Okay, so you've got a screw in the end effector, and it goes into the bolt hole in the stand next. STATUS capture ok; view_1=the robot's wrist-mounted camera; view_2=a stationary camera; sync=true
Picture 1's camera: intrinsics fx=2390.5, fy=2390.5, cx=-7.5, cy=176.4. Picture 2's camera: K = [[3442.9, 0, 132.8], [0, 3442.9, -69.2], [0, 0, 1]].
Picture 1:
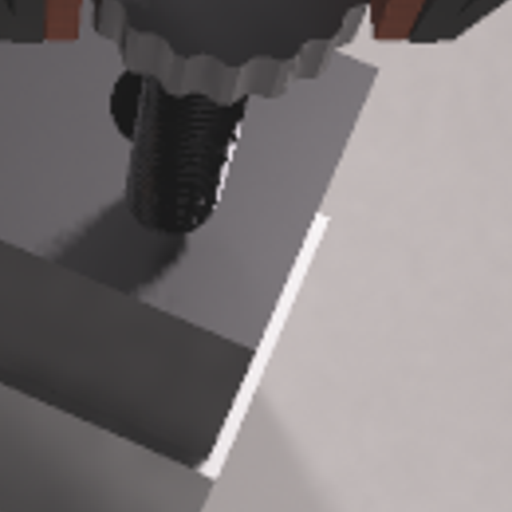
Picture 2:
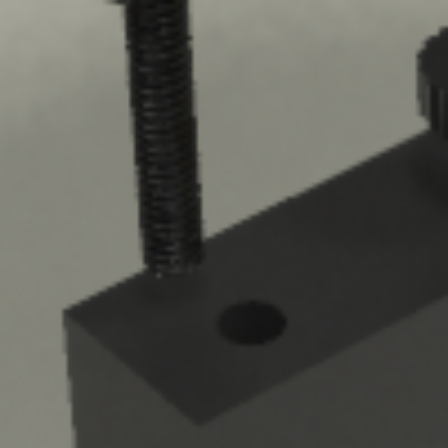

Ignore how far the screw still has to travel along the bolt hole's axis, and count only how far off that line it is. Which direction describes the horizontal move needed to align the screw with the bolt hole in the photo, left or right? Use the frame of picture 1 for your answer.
Left

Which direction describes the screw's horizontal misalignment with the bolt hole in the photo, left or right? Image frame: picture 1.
Right

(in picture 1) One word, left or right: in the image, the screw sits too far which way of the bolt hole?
right

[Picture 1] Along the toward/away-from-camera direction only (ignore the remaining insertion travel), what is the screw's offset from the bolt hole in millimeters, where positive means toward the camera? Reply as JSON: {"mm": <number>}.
{"mm": 10.0}

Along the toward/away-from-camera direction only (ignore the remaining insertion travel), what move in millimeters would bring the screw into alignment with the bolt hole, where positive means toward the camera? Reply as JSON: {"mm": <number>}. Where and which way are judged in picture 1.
{"mm": -10.0}
